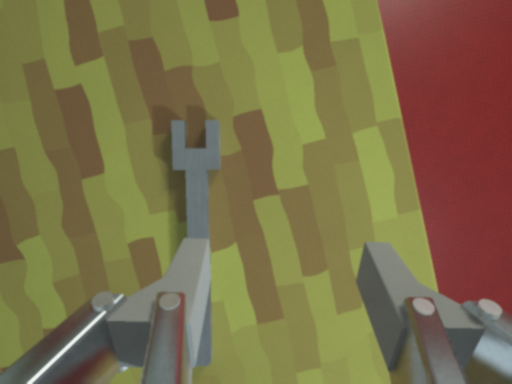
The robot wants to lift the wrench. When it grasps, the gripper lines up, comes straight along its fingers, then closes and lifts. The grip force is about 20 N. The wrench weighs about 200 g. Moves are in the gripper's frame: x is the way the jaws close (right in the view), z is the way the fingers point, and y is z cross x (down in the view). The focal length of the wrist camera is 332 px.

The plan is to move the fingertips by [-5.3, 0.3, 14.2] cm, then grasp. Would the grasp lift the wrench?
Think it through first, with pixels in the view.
Open fingertips: [160, 124] and [228, 126]
Their height above the table: 0.9 cm
Way in: clear.
The fingers overlap it by 0.4 cm from their tips.
Width at the pads: 3.2 cm
Once gripped, the pads press on it head-on.
Weight: about 200 g
Center of mass: [198, 234]
The pads can hold that.
Answer: Yes

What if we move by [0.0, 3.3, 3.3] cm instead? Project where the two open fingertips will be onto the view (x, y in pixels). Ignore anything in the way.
[222, 267] and [327, 269]

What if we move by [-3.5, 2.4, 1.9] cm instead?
[131, 271] and [249, 274]

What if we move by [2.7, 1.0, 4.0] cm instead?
[285, 217] and [393, 219]

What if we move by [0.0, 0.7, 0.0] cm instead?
[211, 277] and [356, 280]

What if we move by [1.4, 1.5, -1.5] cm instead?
[253, 335] and [412, 339]

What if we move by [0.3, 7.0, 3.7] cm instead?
[232, 317] and [323, 319]

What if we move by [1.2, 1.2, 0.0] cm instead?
[247, 289] and [388, 292]
